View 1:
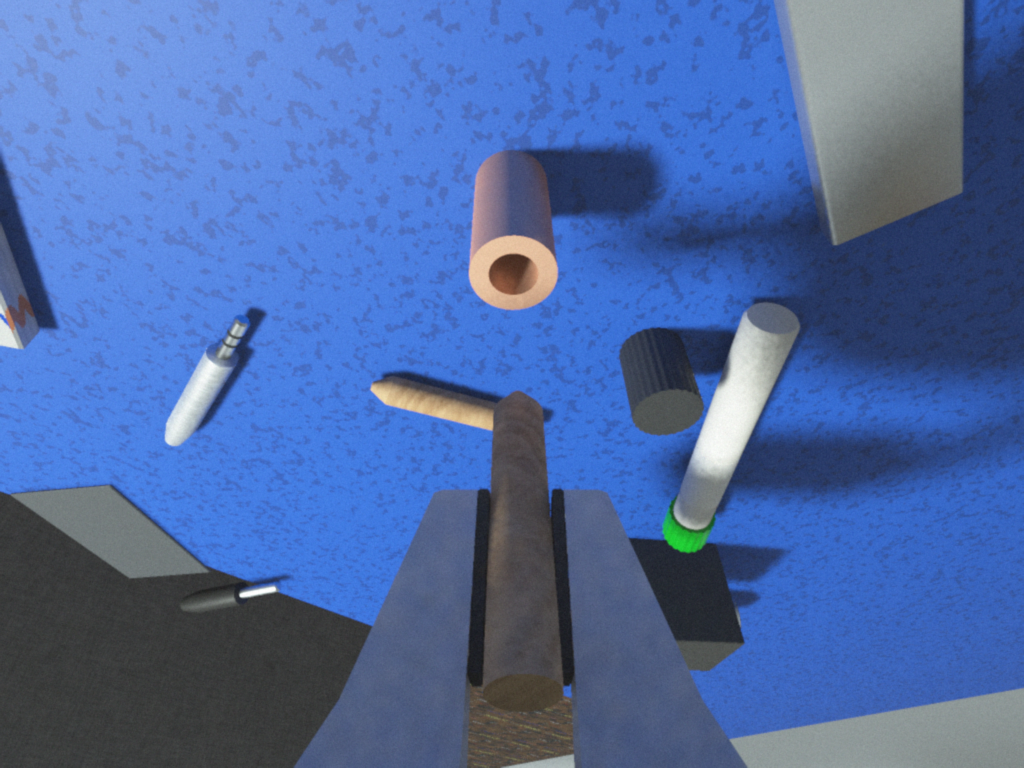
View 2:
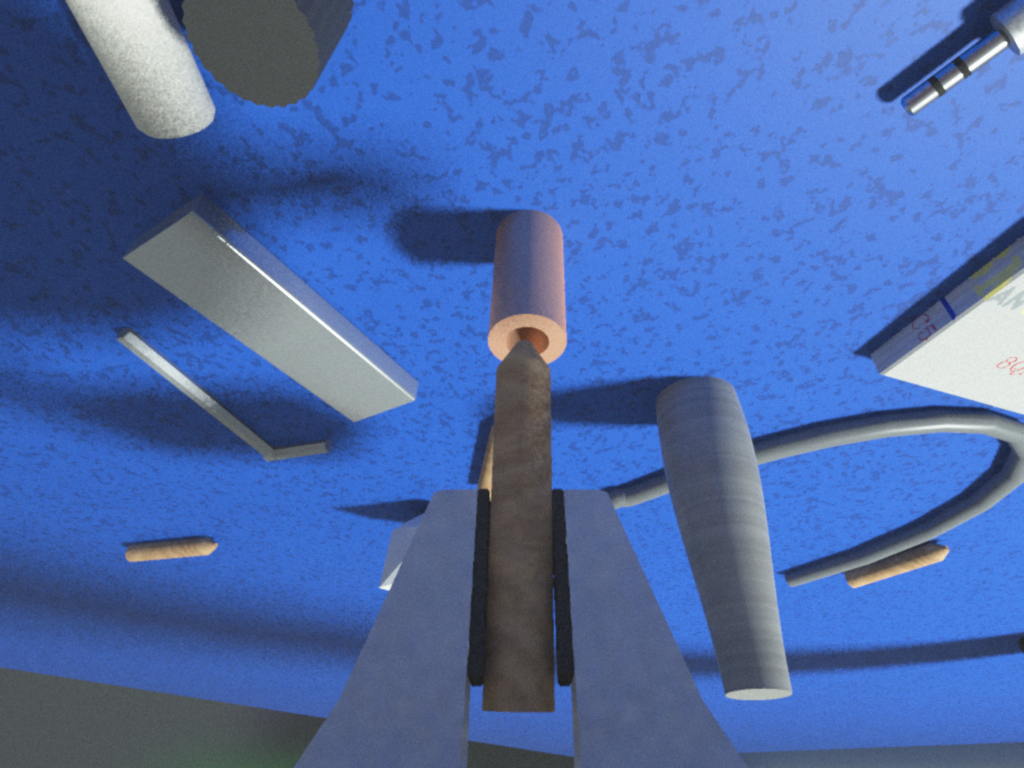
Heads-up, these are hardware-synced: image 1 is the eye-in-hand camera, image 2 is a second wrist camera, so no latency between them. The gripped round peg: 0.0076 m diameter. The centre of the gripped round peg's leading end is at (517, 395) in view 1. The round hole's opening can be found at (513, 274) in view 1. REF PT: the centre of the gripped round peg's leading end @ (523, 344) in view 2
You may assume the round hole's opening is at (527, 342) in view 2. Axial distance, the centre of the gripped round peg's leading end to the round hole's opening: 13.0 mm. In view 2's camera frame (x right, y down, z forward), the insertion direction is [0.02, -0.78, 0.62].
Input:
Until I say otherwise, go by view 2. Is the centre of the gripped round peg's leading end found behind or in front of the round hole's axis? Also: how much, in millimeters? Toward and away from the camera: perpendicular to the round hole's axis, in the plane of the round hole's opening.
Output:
14 mm in front

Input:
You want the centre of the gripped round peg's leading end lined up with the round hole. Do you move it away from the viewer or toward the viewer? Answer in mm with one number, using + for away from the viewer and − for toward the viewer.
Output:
14

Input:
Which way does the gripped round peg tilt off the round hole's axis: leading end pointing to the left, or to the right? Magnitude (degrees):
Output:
1 deg left

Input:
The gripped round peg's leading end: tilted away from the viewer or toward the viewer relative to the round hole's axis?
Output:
toward

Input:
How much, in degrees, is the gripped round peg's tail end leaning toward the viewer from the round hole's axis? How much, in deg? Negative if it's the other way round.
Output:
-9

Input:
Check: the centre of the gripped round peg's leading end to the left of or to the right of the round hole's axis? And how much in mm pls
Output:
1 mm left

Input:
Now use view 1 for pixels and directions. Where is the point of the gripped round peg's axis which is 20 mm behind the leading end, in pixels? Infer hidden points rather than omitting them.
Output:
(519, 490)

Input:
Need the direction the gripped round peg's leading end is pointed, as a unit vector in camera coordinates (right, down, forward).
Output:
[-0.02, -0.60, 0.80]

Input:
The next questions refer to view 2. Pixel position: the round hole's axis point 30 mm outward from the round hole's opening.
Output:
(523, 496)

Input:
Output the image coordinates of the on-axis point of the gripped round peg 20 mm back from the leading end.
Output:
(521, 478)

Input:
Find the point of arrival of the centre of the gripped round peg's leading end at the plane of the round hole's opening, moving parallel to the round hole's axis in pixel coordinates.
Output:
(525, 282)

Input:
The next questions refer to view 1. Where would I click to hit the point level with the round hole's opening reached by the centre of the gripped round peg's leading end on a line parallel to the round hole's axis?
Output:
(516, 340)

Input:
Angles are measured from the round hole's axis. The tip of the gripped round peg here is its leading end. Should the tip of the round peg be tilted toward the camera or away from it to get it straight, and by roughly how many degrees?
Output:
Toward the camera, 9°

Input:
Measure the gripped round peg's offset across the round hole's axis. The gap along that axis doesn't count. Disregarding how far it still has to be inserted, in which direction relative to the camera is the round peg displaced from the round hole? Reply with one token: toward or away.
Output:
away

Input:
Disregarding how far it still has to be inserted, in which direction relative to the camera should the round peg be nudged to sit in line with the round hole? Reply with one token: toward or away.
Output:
toward
